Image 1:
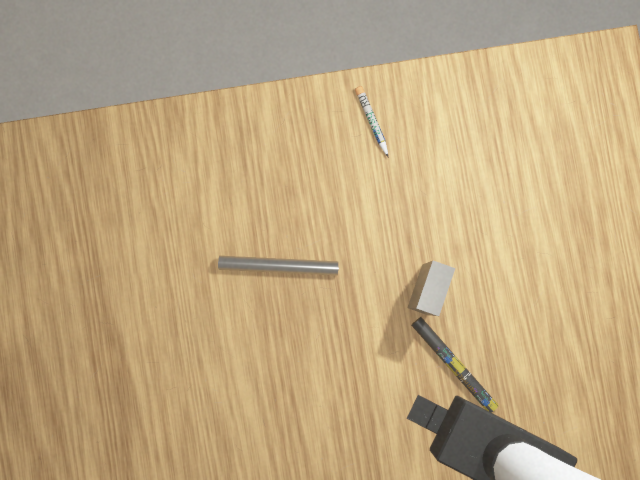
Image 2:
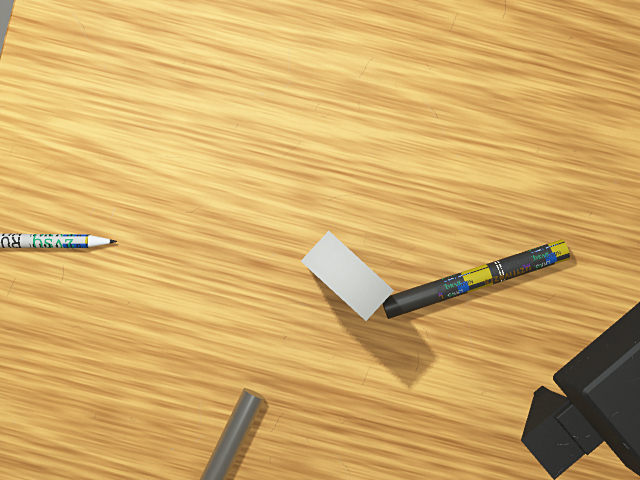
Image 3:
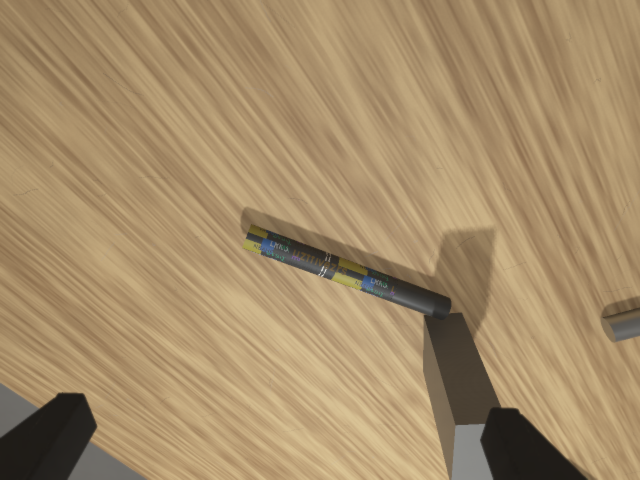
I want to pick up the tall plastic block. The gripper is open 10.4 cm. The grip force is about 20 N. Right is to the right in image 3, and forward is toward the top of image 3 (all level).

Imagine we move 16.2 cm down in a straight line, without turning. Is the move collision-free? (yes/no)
no
